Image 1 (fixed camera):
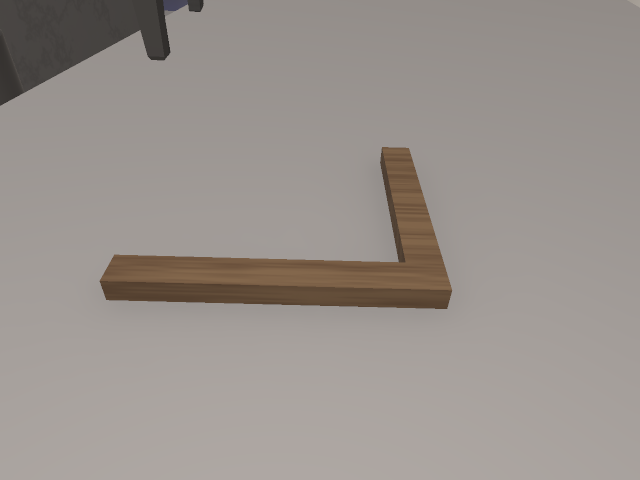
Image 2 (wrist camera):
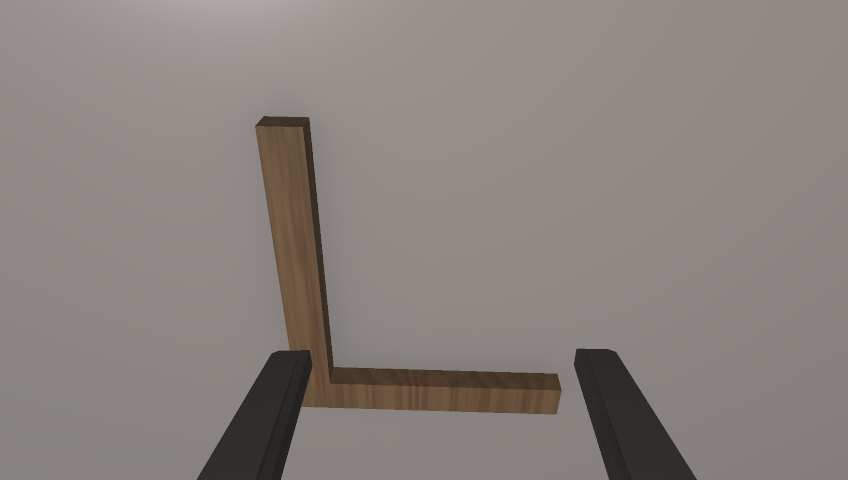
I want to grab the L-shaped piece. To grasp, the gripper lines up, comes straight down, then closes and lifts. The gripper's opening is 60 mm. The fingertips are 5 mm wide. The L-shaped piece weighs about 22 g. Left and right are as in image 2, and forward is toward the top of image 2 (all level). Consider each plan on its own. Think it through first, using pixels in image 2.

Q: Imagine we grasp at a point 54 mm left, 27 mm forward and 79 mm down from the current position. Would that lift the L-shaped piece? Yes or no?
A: Open fingertips: (189, 125) and (368, 122)
Their height above the table: 5 mm
Way in: clear.
The fingers overlap it by 5 mm from their tips.
Width at the pads: 15 mm
Once gripped, the pads press on it head-on.
Weight: about 22 g
Center of mass: (369, 333), 94 mm horizontally from the middle of where it's gripped
The pads can hold that.
Answer: Yes

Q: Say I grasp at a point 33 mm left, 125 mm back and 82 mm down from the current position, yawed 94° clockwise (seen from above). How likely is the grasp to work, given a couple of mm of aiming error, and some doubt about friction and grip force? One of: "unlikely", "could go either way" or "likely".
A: Open fingertips: (369, 462) and (367, 380)
Their height above the table: 2 mm
Way in: a finger hits the L-shaped piece at (360, 390).
Answer: unlikely

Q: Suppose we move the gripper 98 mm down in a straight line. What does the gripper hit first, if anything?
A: Path of the gripper's tip: (442, 356) to (440, 176)
Height above the table: 84 mm to -14 mm
After 85 mm, a finger hits the table at (527, 185).
Answer: The table

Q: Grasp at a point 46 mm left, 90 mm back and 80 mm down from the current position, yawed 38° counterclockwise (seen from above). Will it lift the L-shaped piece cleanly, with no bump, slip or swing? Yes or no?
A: Open fingertips: (288, 405) and (383, 345)
Their height above the table: 5 mm
Way in: clear.
The fingers overlap it by 5 mm from their tips.
Width at the pads: 26 mm
Once gripped, the pads press on it about 20° from head-on.
Weight: about 22 g
Center of mass: (369, 333), 38 mm horizontally from the middle of where it's gripped
The pads can hold that.
Answer: Yes

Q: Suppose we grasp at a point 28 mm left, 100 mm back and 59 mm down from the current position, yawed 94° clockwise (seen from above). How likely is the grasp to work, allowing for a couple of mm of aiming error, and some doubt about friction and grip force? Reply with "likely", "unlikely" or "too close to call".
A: Open fingertips: (372, 472) and (371, 378)
Their height above the table: 25 mm
Way in: clear.
Between the pads: nothing. They close 15 mm short of it.
Answer: unlikely
